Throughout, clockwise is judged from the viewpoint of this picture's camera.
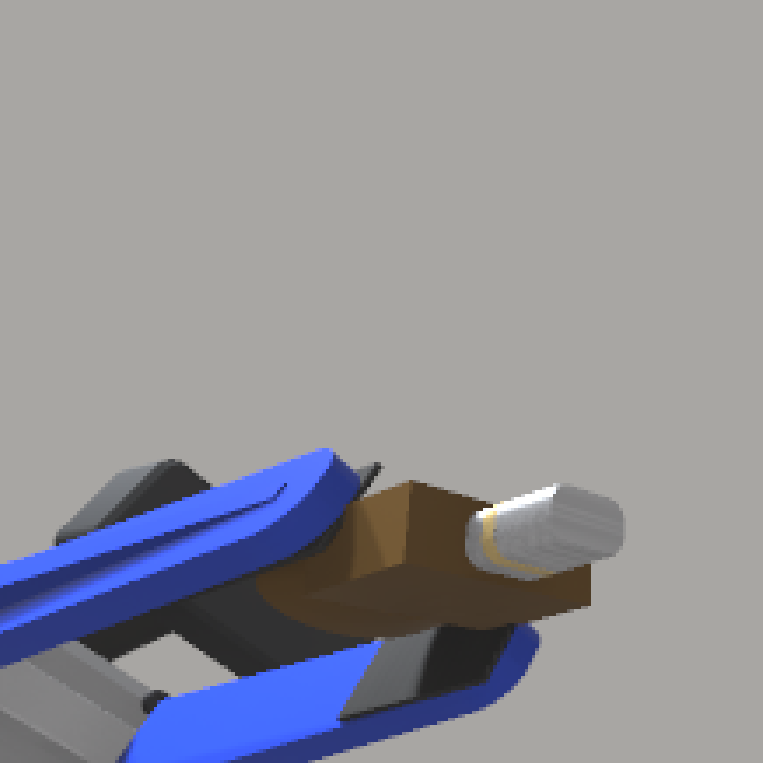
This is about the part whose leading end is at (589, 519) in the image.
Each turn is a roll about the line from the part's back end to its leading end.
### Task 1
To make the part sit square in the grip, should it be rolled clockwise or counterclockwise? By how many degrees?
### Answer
Clockwise, 27.5°

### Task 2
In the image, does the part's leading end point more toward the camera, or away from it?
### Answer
Toward
